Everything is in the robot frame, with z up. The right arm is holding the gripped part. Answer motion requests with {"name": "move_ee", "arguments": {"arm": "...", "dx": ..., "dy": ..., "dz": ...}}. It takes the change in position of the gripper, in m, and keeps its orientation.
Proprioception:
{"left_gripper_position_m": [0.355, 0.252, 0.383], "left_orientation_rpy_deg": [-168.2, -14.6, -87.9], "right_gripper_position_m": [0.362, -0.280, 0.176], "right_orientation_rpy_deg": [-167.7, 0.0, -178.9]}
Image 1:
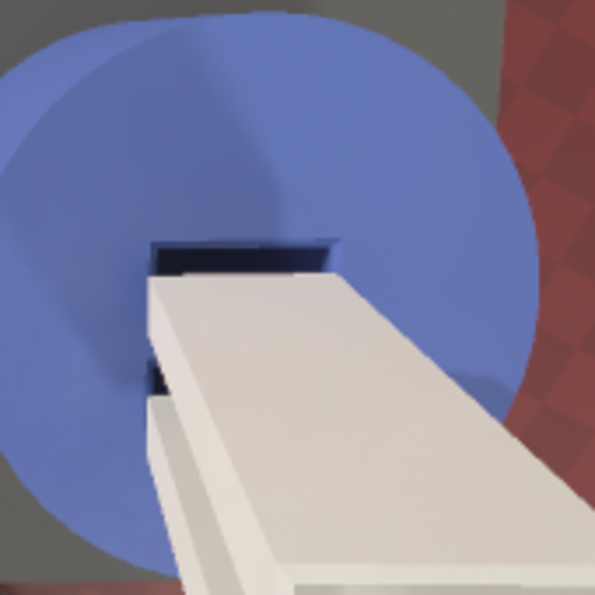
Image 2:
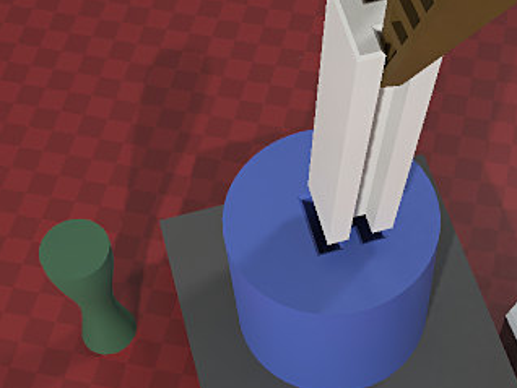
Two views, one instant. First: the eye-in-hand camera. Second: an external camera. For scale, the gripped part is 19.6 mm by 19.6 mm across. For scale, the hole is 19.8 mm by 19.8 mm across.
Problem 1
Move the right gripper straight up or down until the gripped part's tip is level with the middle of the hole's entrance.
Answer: {"name": "move_ee", "arguments": {"arm": "right", "dx": 0.000, "dy": 0.000, "dz": -0.009}}
